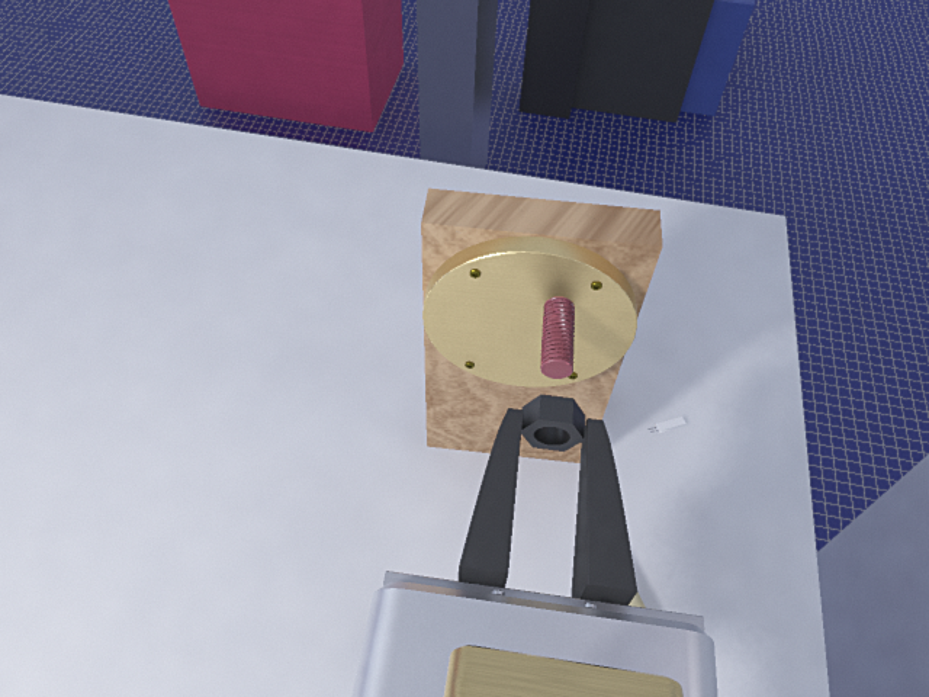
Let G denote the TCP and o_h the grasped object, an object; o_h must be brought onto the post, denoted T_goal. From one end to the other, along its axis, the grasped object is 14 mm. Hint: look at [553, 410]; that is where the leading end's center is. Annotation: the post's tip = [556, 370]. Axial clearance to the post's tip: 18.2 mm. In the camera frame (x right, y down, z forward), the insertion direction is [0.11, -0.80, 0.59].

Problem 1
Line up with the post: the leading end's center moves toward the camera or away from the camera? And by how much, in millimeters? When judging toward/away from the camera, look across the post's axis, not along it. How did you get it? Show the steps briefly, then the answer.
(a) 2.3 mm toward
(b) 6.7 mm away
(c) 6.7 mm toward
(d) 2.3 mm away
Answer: Leading end at [553, 410], post at [556, 370]
Gap along the axis ≈ 18.2 mm
Pushed straight on, it lands at [554, 378]
Its miss has a component of 8.1 px away from the camera
Scale that way ≈ 1.21 px/mm
Offset = 8.1 / 1.21 = 6.7 mm
=> c
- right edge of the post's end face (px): [572, 371]
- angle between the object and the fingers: 0°
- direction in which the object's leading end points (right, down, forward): [0.13, -0.79, 0.59]
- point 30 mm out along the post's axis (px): [554, 425]
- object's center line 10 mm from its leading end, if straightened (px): [552, 429]
